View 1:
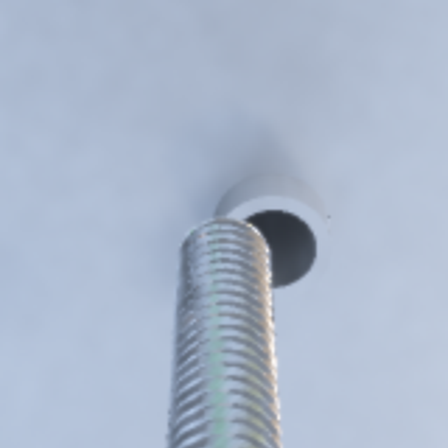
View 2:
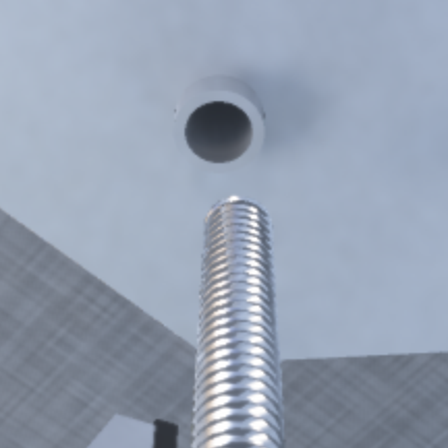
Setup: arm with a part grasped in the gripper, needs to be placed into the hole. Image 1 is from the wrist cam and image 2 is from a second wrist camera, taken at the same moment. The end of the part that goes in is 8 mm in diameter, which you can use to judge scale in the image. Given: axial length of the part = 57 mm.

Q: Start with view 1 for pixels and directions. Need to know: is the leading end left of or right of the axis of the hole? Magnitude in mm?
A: left, 4.3 mm
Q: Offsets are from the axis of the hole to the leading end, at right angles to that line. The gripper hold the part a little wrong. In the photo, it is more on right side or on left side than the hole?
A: Left side
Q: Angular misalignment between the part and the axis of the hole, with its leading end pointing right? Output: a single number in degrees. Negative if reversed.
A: 0
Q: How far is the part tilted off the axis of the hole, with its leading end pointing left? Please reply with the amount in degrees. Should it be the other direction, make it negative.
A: 0
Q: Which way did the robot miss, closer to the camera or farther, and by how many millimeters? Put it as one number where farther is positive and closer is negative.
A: -5.5 mm
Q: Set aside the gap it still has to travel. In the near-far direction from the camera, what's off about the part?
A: It's too near the camera.
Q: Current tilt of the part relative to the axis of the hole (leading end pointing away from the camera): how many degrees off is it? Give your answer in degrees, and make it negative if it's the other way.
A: 0
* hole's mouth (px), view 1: (272, 249)
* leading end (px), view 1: (224, 255)
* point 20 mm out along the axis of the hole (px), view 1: (280, 366)
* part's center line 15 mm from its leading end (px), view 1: (224, 351)
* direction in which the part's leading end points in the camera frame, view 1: [0.00, -0.42, 0.91]
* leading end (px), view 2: (238, 224)
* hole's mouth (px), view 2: (218, 132)
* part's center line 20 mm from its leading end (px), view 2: (238, 323)
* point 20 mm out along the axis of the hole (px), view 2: (215, 210)
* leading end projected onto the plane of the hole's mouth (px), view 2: (238, 180)
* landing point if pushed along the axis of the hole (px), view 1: (224, 198)
